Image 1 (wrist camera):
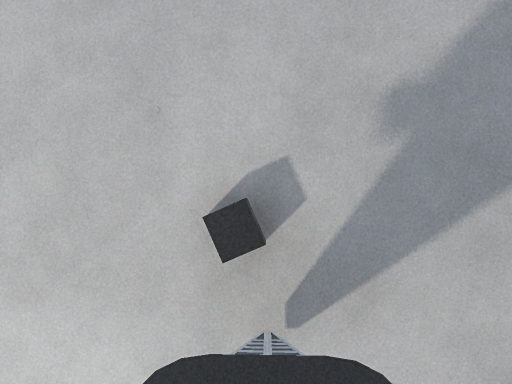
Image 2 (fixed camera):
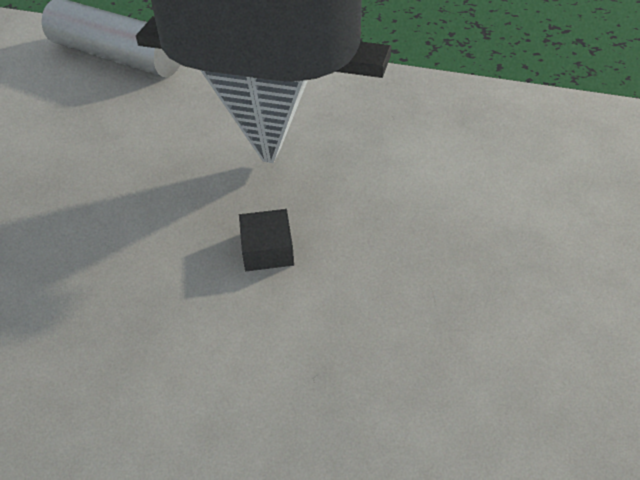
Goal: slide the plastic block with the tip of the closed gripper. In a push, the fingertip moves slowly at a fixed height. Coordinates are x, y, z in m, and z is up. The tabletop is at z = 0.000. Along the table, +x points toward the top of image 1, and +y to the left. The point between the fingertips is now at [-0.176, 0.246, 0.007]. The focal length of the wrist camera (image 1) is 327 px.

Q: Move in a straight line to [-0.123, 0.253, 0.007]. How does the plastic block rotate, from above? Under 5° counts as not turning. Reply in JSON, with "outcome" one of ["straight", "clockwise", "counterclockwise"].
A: {"outcome": "counterclockwise"}
